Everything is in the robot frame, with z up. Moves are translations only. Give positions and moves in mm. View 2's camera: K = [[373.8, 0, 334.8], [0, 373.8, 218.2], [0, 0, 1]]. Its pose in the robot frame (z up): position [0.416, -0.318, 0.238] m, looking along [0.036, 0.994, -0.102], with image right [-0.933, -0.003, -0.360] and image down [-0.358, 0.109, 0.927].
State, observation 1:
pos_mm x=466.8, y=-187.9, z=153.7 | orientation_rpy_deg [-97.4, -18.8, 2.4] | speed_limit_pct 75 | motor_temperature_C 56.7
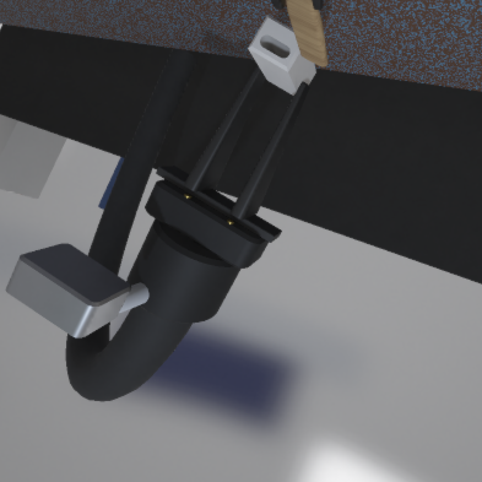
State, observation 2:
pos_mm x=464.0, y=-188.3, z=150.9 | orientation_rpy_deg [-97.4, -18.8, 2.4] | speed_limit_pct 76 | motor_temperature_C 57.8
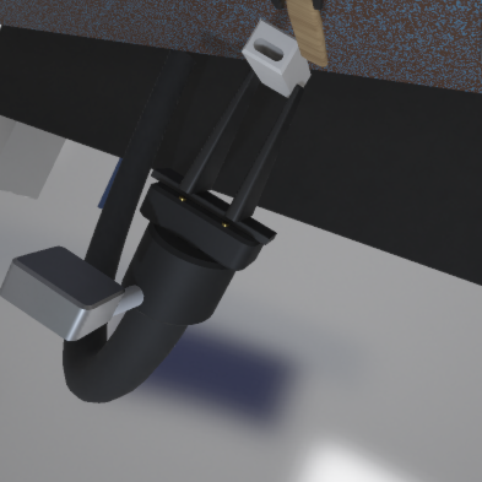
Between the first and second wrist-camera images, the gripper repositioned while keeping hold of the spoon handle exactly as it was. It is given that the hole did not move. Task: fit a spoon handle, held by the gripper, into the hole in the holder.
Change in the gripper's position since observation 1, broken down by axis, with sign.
x=-2.8, y=-0.4, z=-2.8
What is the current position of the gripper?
x=464.0, y=-188.3, z=150.9
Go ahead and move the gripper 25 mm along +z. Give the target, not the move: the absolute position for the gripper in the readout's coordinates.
x=464.0, y=-188.3, z=175.9
